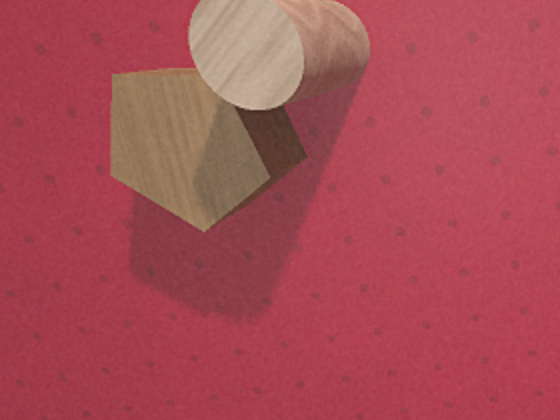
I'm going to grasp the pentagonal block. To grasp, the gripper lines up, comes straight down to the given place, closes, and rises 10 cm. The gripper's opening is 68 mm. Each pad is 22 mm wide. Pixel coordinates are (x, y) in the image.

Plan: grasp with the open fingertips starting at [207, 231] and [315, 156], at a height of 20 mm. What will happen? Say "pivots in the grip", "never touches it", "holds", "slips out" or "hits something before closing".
holds
